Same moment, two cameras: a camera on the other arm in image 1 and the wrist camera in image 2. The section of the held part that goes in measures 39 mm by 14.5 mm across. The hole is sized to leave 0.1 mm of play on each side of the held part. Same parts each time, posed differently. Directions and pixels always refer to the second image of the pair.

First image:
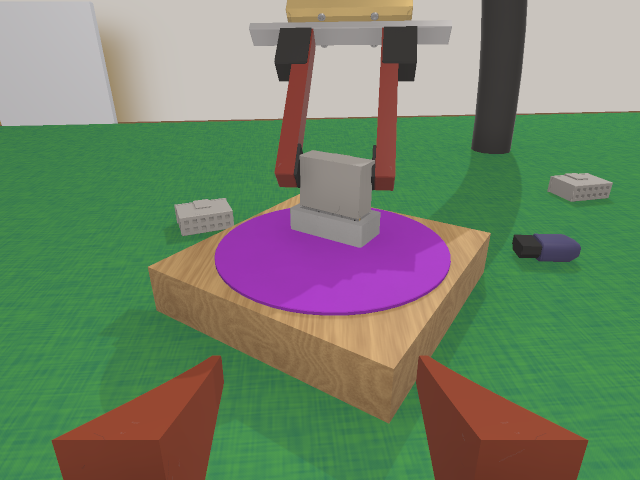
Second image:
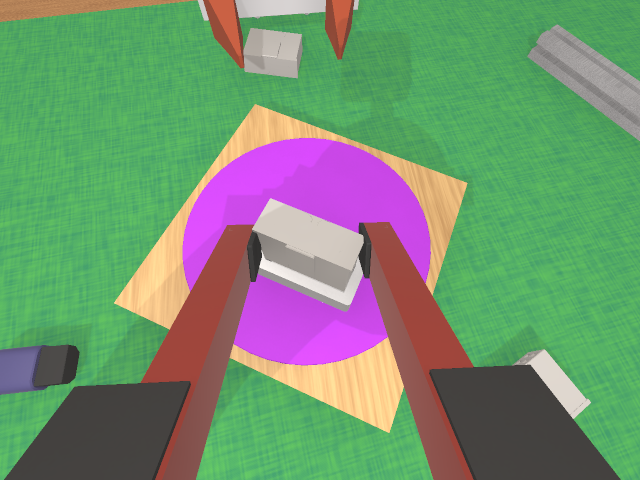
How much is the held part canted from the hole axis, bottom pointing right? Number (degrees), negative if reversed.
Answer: 0.4

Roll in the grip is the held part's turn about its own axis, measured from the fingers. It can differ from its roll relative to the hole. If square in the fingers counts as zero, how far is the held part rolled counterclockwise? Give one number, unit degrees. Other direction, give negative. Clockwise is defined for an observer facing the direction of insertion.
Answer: -25.8

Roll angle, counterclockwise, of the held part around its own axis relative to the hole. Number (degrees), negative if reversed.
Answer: 0.0

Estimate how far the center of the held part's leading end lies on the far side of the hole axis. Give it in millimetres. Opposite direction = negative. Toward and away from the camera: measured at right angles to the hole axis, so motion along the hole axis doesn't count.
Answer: 0

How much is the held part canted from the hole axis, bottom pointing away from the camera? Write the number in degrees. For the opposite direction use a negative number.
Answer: -0.2

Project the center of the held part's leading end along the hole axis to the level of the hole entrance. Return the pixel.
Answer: (310, 261)

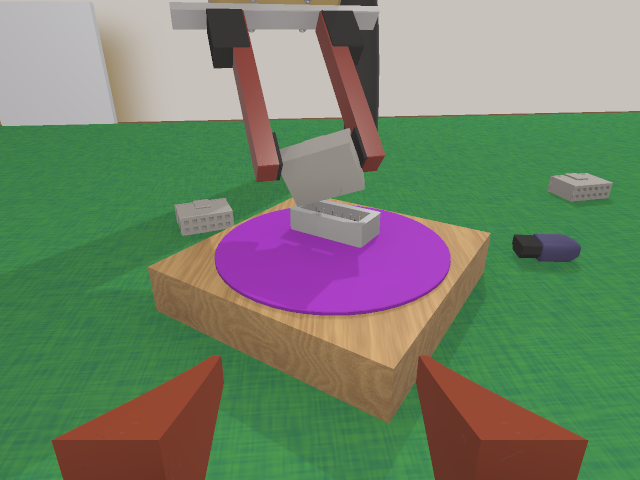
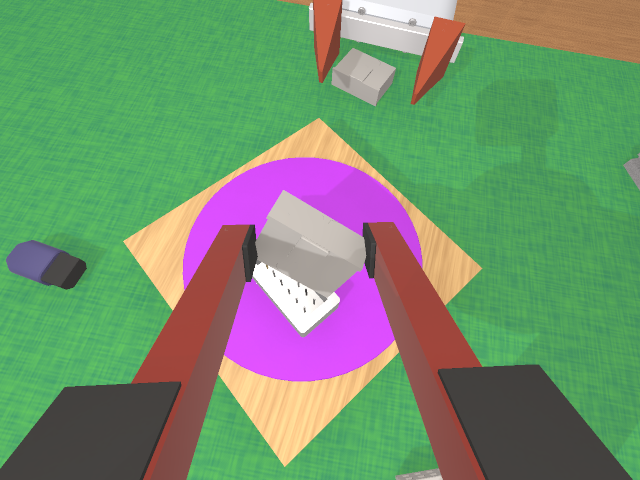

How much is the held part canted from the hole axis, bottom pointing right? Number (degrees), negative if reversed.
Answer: -24.5

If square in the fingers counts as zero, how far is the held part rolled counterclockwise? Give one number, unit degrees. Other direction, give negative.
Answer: -21.7

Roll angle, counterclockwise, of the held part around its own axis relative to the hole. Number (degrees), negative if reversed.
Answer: 27.4

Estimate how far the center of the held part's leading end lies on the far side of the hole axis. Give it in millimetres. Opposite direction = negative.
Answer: 2

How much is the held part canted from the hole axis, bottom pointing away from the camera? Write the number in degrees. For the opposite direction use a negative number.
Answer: -5.1

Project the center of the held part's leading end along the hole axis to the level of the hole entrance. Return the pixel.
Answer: (295, 273)

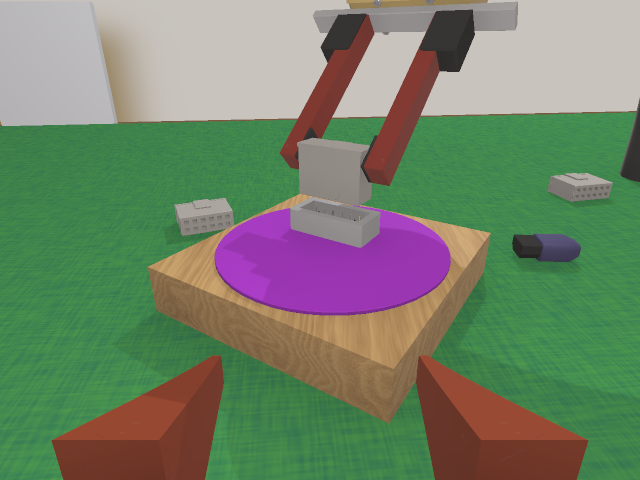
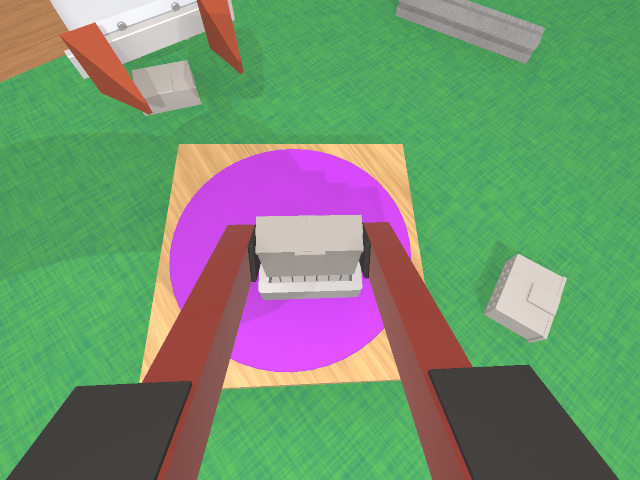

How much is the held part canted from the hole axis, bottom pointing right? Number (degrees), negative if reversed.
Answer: 0.0

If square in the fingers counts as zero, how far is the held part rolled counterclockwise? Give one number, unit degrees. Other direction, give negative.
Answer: 0.0

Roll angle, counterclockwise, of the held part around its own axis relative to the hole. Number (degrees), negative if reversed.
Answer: 0.0

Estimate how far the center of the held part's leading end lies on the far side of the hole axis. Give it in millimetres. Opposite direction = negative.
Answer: 0

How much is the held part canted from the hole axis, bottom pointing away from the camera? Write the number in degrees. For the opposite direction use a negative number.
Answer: 0.0

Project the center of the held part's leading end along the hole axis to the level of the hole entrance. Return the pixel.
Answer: (310, 267)

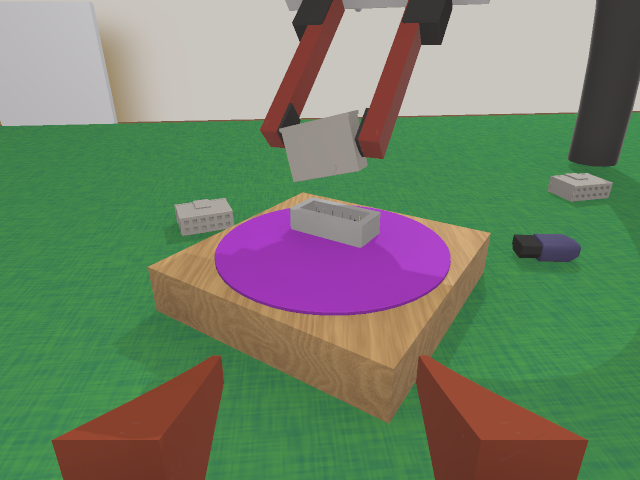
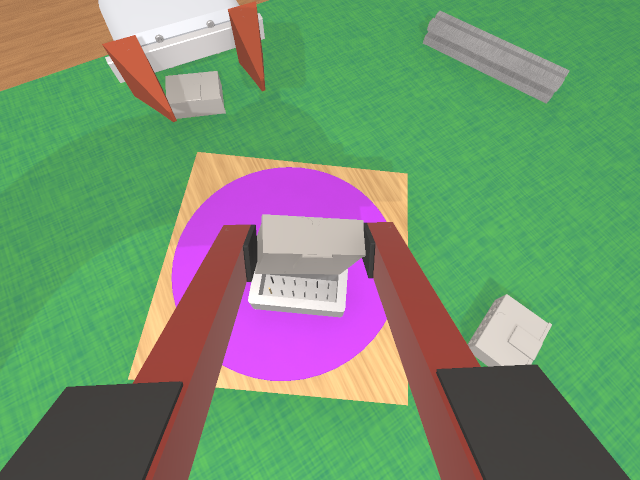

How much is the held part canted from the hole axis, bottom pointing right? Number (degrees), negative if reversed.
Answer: -15.2

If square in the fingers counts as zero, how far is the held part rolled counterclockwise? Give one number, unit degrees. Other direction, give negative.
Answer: 2.6

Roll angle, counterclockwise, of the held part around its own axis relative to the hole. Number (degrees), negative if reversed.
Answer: 10.6

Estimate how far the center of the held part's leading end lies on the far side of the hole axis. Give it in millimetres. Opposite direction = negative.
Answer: 5

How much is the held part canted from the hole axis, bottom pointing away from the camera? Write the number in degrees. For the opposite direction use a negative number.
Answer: 4.8

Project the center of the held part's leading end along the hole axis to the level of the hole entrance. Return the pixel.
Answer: (300, 274)

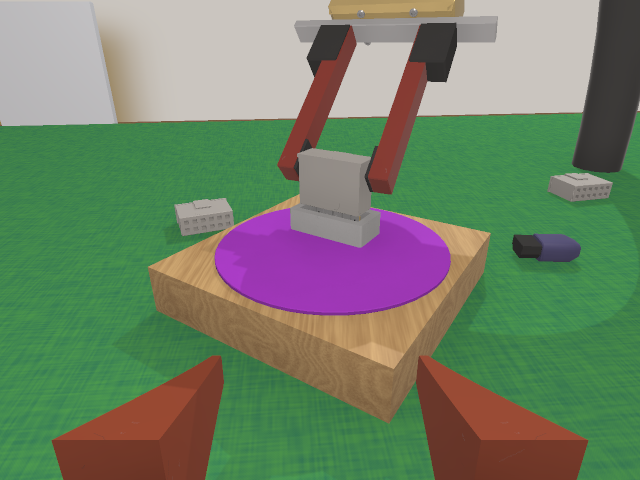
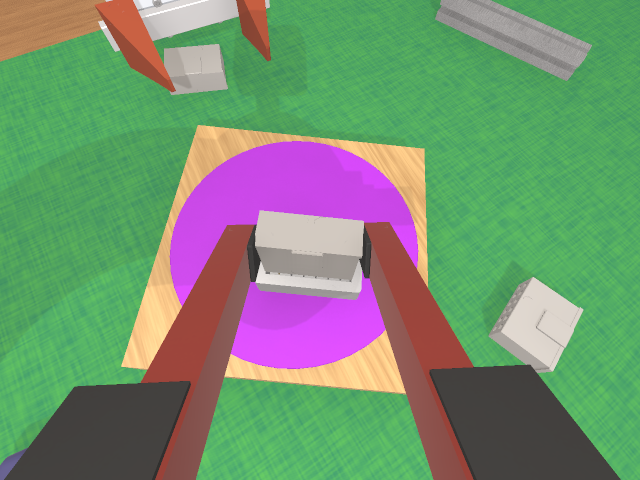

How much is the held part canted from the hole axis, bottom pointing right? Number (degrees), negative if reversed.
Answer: 0.0

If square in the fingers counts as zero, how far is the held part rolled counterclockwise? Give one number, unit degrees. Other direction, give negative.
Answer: -7.6

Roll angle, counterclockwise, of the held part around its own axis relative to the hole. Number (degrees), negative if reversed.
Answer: 0.0

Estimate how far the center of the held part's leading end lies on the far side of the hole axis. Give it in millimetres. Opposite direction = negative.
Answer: 0

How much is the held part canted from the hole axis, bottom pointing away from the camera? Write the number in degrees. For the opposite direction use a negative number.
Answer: -0.1

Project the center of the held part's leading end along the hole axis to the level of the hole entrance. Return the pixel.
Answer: (310, 262)

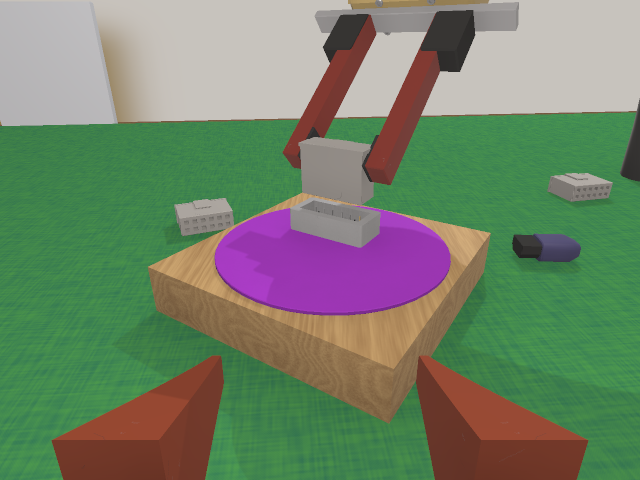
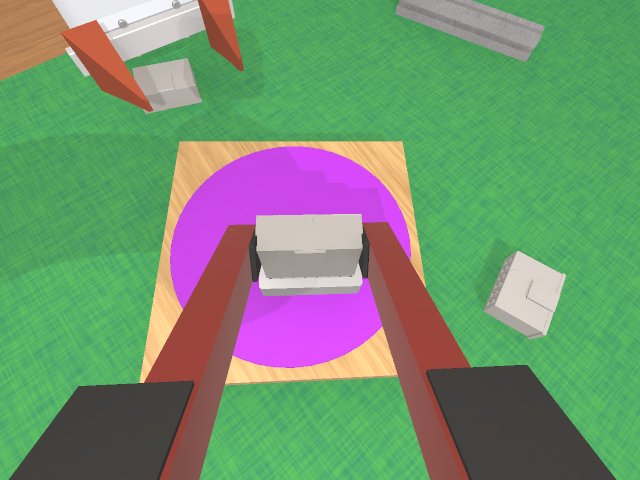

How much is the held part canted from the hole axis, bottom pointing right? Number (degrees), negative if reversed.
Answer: 0.1

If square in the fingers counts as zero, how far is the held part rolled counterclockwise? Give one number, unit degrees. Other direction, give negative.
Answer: 0.0

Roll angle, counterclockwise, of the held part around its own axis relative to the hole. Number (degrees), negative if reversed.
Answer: 0.0

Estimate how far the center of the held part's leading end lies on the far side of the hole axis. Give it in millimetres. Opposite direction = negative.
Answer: -3

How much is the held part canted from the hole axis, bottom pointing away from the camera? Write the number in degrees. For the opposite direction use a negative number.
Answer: -2.2

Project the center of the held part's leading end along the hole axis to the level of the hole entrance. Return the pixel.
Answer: (310, 268)
